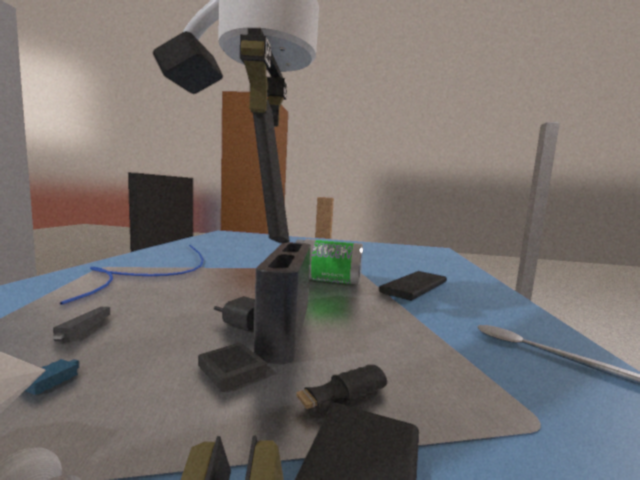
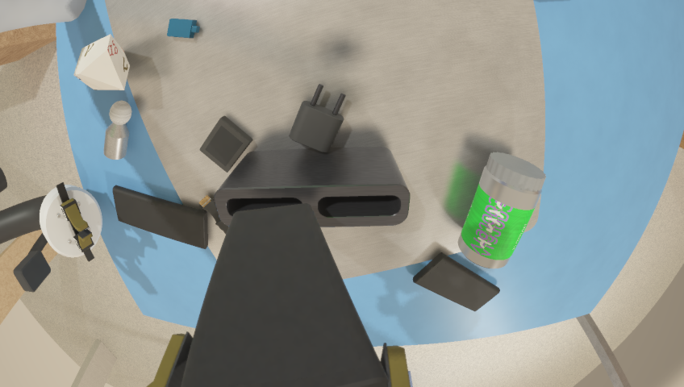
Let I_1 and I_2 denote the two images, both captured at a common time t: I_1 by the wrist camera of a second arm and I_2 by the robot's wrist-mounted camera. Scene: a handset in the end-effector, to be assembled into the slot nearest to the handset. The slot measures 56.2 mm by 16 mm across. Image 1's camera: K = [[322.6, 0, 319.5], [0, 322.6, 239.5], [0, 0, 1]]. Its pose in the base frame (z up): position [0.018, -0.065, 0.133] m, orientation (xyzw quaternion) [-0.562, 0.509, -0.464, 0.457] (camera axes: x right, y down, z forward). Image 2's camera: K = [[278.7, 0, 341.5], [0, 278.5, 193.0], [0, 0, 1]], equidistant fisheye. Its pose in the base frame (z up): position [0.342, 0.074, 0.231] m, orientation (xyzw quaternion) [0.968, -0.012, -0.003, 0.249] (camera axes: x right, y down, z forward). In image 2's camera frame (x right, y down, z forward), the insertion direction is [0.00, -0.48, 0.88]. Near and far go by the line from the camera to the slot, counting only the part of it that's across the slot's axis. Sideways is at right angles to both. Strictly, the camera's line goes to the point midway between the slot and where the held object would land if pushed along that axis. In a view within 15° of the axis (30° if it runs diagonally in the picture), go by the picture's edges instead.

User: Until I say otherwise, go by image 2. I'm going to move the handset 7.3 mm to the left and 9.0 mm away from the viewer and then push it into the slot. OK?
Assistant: No. Tilt the handset's tail end 6° to the left and 17° away from the viewer, pivoting on its tip. Then make that move, and push it straight in.
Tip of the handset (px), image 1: [280, 240]
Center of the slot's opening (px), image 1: [282, 260]
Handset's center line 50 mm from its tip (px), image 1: [272, 185]
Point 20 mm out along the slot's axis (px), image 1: [283, 237]
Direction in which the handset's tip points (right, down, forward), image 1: [0.14, 0.98, -0.10]
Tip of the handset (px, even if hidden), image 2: [272, 214]
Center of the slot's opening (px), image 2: [263, 208]
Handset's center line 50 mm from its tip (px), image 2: [272, 251]
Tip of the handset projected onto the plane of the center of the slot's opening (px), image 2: [277, 202]
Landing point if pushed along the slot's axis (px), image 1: [279, 257]
